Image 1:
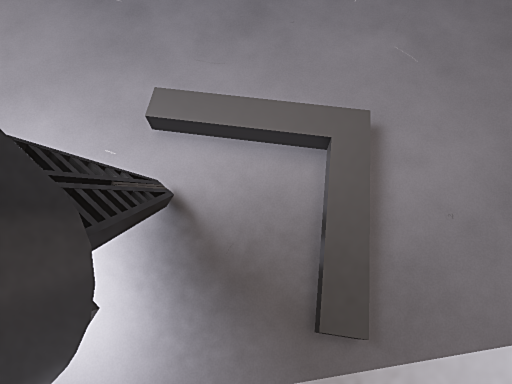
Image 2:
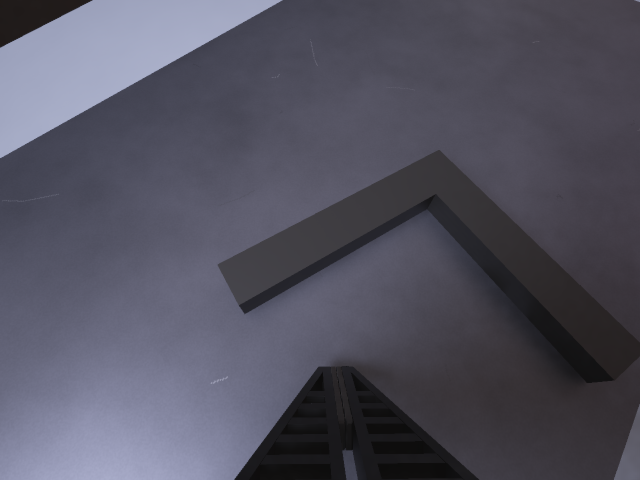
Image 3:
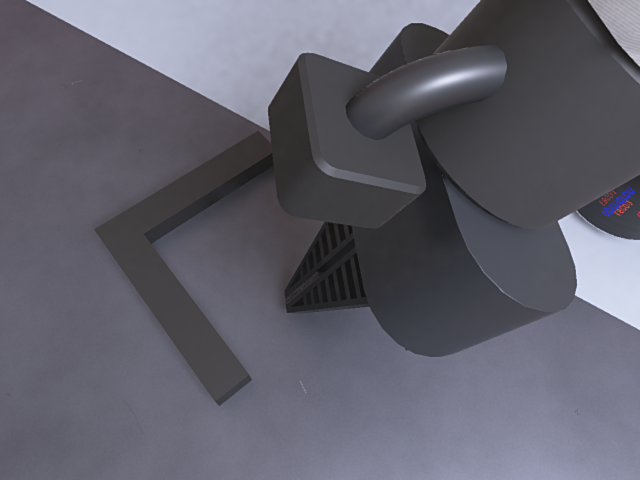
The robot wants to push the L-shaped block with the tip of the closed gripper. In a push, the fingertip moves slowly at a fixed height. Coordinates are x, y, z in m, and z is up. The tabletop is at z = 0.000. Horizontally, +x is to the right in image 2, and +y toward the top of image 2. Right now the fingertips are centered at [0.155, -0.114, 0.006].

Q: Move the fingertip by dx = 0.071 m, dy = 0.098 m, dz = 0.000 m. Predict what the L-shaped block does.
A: It slides along with almost no turn.

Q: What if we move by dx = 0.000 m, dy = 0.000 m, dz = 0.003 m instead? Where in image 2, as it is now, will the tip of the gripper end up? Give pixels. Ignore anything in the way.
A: [336, 376]

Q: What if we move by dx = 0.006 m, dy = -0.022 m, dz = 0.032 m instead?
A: [367, 450]
